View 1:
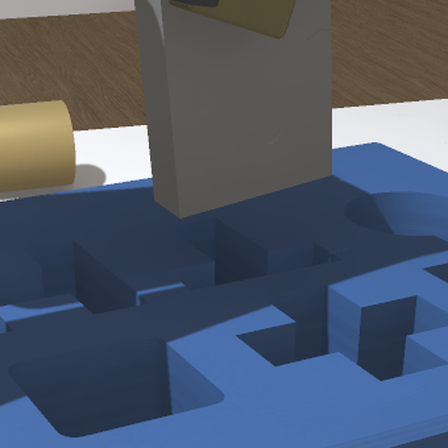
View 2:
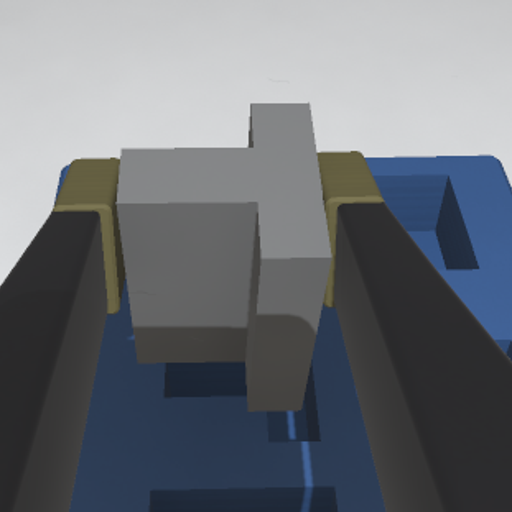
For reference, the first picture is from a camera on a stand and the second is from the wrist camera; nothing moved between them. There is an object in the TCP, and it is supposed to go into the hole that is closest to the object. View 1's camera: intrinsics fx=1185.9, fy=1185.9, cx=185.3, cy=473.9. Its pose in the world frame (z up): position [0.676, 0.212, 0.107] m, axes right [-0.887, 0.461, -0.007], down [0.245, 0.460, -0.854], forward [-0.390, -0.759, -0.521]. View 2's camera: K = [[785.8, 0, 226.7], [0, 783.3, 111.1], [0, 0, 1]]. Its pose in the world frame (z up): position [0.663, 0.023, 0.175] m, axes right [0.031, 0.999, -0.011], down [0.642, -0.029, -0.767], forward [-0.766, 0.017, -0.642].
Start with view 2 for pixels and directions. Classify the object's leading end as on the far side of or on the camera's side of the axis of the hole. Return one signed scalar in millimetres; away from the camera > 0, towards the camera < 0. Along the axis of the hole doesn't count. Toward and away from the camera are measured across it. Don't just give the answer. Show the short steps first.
View 2: tip at (216, 336), hole at (238, 371)
View 1: tip at (216, 170), hole at (227, 247)
Let g be the gap along the axis, d the offset away from view 2's camera, and s the offset to the right in view 2
s ≈ -4.4 mm
In view 2 it looks 6.7 mm out along the axis: 0.53 g + 0.85 d + 0.02 s = 6.7
In view 1 it looks 13.8 mm out along the axis: 0.94 g + 0.17 d - 0.31 s = 13.8
Solving: g = 13.3 mm, d = -0.3 mm
Final answer: -0.3
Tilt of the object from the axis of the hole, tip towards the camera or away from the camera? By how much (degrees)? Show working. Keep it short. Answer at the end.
If it were straight, the object would be seen about 34° from end-on
It's seen about 28° from end-on
Its rear end leans 34 - 28 = 6° towards the camera, so its tip points away from the camera
Final answer: away, 6 deg
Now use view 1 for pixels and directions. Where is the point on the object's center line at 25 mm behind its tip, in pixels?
(206, 31)
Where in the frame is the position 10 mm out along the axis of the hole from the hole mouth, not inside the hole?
(228, 195)
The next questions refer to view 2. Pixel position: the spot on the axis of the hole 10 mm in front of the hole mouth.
(238, 344)
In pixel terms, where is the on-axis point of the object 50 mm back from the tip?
(219, 175)
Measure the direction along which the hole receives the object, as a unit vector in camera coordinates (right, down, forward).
[0.01, 0.77, 0.64]
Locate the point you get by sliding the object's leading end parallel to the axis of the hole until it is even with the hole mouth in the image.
(218, 373)
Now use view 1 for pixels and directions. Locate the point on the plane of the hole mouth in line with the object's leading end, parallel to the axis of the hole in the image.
(215, 240)
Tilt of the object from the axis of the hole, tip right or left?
right
